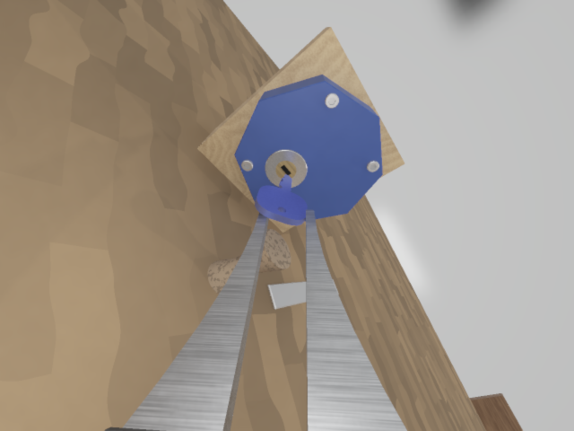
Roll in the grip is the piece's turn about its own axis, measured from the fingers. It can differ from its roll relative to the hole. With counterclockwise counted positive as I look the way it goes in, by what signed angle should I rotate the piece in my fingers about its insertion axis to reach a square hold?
21°
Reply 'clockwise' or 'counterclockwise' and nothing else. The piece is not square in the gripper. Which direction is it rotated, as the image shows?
clockwise
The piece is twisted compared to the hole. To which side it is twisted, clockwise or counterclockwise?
Counterclockwise
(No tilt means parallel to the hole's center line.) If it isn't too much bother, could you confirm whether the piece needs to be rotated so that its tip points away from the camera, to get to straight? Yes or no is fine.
No
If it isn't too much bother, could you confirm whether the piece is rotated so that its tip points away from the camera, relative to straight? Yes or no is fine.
Yes
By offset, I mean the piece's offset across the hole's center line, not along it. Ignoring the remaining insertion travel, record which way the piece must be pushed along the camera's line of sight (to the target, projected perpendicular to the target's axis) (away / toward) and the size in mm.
Away, 1.5 mm
